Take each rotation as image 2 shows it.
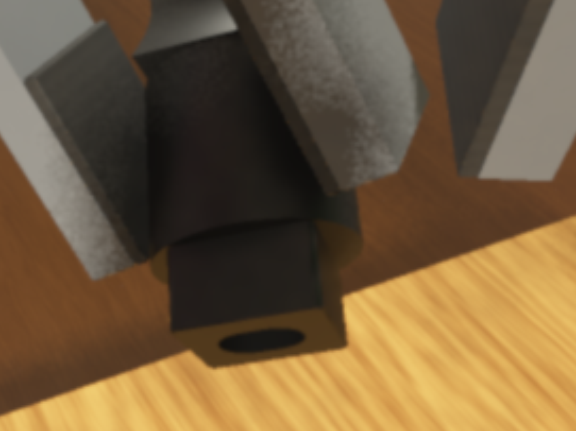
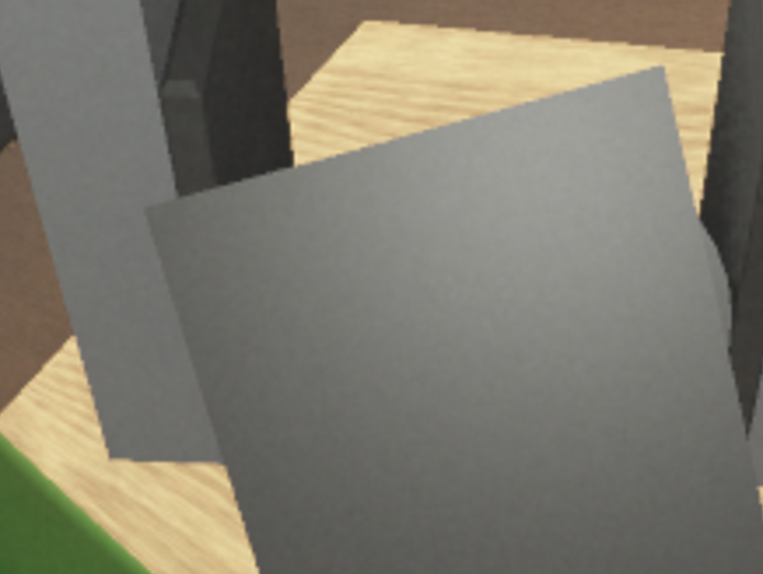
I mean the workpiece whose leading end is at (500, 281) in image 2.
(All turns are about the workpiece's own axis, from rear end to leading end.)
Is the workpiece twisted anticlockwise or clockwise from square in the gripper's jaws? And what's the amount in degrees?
Anticlockwise, 17°
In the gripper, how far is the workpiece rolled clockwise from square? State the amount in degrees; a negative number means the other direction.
-17
